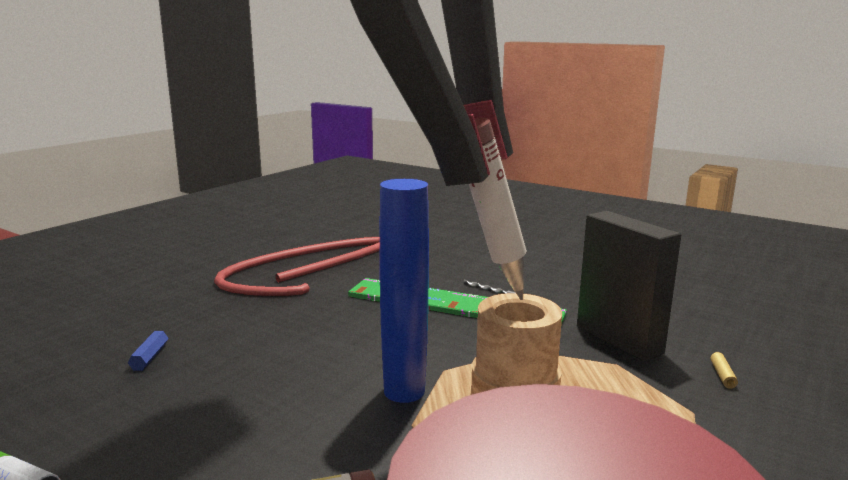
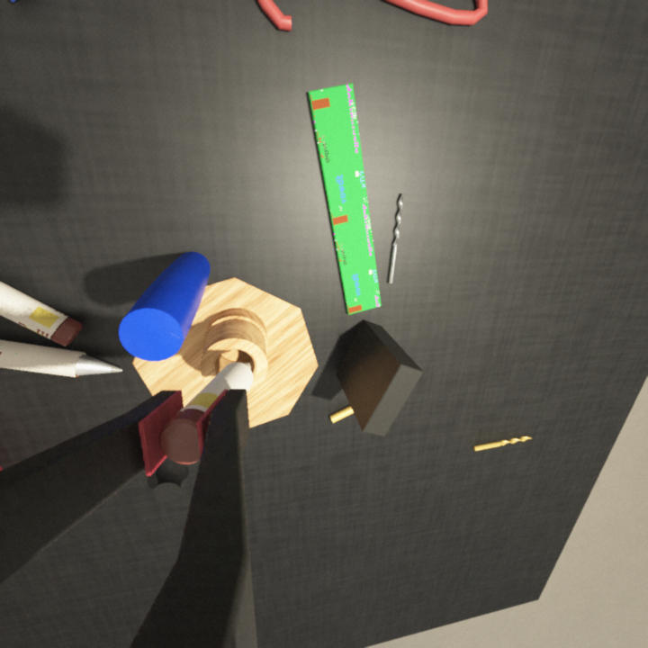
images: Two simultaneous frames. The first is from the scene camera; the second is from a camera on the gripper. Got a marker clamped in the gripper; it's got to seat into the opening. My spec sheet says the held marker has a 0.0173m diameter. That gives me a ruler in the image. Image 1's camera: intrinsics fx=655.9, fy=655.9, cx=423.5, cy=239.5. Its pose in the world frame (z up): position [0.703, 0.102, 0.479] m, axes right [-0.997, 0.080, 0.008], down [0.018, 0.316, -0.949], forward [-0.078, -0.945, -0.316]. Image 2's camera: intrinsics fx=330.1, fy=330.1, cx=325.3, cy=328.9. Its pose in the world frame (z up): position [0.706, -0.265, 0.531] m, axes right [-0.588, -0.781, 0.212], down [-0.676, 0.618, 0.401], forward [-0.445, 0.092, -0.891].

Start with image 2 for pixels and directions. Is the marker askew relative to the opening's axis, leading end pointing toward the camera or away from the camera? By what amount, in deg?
away, 12°
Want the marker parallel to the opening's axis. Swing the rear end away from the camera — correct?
yes
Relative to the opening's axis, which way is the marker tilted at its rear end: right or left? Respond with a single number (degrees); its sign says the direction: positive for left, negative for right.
15
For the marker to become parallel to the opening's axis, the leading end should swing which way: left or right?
left
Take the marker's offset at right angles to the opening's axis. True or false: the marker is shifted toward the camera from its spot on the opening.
True
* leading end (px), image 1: (521, 299)
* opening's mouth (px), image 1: (519, 309)
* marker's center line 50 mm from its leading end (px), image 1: (495, 209)
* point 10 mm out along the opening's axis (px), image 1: (520, 290)
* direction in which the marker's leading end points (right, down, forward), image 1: [0.30, 0.88, 0.37]
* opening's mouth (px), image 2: (234, 367)
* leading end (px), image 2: (248, 363)
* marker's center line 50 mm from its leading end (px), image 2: (222, 394)
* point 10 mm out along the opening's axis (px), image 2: (234, 376)
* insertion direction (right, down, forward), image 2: [-0.21, -0.40, 0.89]
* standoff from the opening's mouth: 1.6 mm
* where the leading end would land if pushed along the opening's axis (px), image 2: (248, 362)
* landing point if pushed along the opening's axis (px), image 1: (521, 302)
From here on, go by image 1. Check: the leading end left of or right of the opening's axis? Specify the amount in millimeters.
right, 0.7 mm
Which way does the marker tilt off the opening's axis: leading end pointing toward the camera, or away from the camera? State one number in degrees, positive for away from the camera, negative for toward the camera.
7
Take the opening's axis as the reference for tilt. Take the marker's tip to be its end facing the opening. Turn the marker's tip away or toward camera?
toward
